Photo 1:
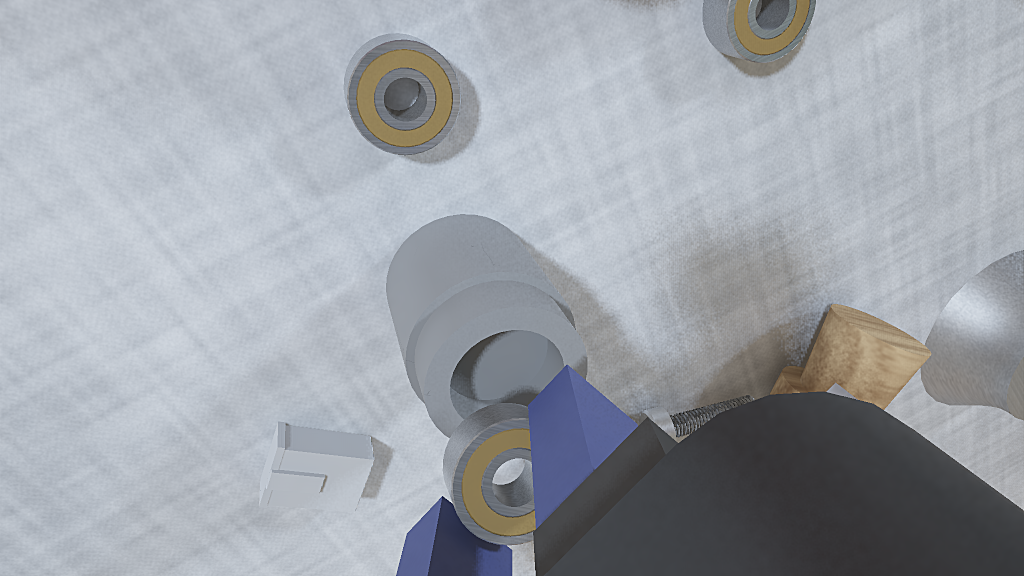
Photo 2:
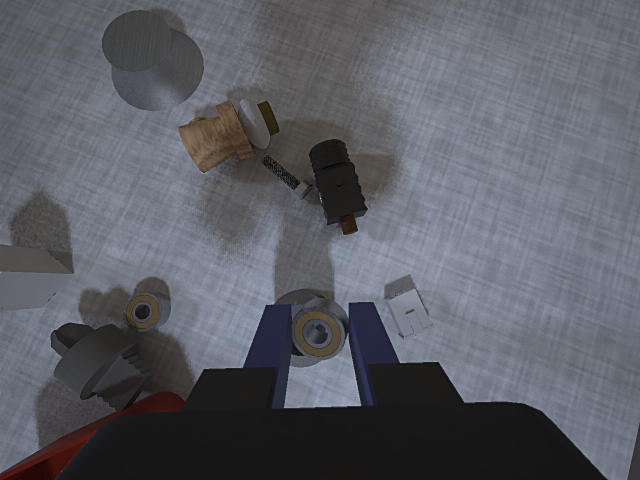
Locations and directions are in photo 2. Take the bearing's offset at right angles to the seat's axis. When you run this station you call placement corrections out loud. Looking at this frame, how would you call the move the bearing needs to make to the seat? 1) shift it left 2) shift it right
1
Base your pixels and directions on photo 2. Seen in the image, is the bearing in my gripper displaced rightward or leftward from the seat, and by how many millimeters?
Rightward, 11.4 mm
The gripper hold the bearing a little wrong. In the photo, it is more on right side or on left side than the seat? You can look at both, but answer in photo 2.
Right side
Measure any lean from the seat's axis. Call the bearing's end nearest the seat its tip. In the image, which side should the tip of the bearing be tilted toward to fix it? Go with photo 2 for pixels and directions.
Left
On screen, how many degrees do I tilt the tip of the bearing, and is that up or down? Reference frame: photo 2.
16°, down
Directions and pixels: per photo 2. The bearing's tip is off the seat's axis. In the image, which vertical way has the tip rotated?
Up
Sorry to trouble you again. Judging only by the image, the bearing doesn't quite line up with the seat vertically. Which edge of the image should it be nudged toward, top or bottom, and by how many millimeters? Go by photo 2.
Bottom, 4.9 mm
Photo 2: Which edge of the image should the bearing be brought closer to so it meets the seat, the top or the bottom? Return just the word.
bottom
